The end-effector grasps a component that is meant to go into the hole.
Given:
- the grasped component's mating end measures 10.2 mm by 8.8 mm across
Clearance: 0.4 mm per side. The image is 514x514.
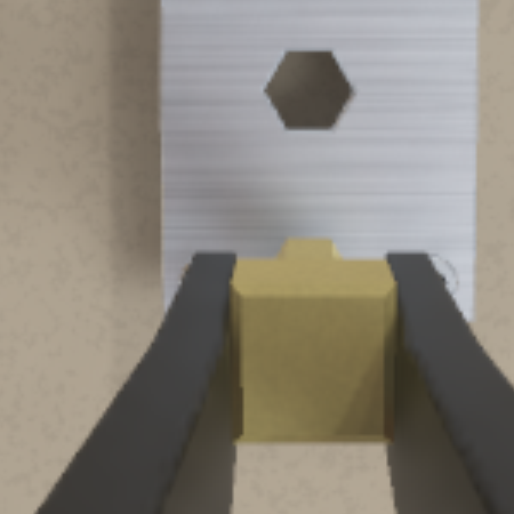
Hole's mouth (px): [308, 90]
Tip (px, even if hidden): [308, 272]
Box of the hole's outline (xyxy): [266, 51, 351, 130]
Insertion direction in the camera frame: [0.00, -0.10, 0.99]
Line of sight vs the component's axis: 11 degrees
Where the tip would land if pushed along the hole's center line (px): [307, 262]
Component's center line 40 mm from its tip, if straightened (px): [315, 354]

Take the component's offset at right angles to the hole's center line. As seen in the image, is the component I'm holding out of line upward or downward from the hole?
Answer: downward

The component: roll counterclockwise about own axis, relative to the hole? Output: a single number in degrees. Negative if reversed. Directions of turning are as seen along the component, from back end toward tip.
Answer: 0
